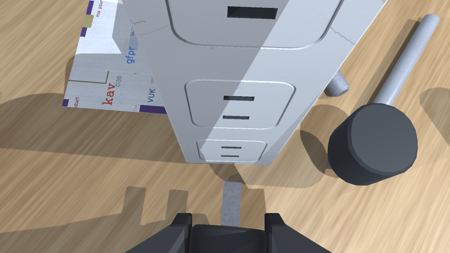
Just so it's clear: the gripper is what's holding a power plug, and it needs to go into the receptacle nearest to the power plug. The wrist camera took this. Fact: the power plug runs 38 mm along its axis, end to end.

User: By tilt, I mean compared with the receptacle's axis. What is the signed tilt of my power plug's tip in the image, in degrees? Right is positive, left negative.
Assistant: 4°
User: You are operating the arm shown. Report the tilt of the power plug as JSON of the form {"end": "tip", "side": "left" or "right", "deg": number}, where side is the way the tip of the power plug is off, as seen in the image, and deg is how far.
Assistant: {"end": "tip", "side": "right", "deg": 4}
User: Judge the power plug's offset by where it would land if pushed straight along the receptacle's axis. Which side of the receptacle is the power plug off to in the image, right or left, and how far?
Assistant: Right, 1 mm
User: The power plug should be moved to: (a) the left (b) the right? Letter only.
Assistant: a
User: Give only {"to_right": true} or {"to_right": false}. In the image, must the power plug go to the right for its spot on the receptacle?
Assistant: {"to_right": false}
